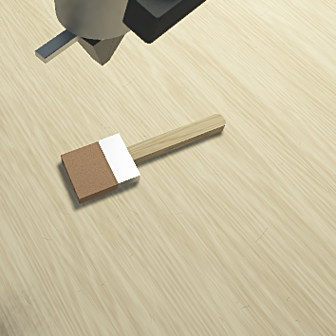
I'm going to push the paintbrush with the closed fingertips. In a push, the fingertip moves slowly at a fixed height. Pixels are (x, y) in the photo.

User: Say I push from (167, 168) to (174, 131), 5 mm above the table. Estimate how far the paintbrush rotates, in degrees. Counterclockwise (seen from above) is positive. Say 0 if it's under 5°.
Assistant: 14
